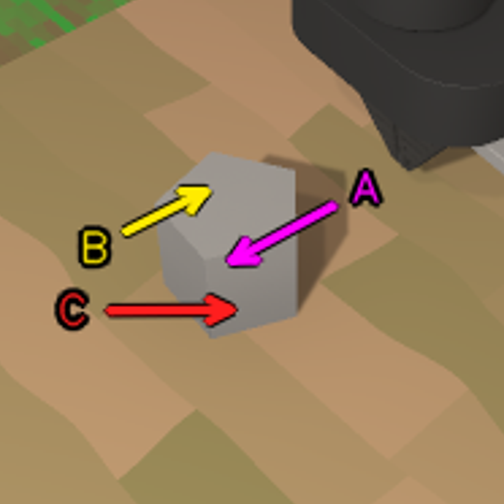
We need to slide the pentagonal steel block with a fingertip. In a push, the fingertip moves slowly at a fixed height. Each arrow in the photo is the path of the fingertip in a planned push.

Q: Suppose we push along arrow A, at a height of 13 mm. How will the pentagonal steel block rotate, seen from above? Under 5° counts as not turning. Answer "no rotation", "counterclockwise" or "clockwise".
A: no rotation
